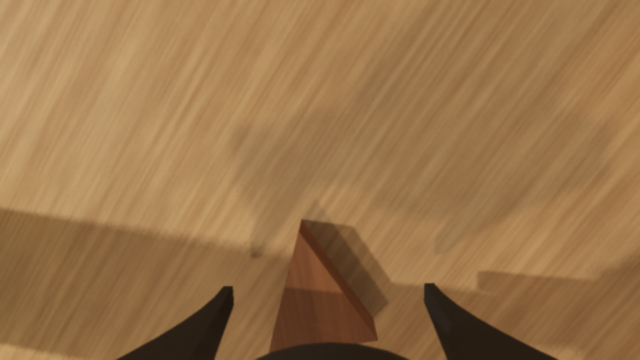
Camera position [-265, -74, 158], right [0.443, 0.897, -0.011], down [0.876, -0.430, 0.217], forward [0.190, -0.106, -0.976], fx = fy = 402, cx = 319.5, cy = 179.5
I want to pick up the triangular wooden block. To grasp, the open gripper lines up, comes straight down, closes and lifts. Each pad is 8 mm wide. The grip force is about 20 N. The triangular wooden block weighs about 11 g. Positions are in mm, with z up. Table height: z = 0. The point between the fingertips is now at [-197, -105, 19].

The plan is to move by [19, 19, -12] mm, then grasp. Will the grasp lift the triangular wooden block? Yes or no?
No

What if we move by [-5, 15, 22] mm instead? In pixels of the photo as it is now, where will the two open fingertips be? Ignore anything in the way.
[251, 295] and [478, 292]
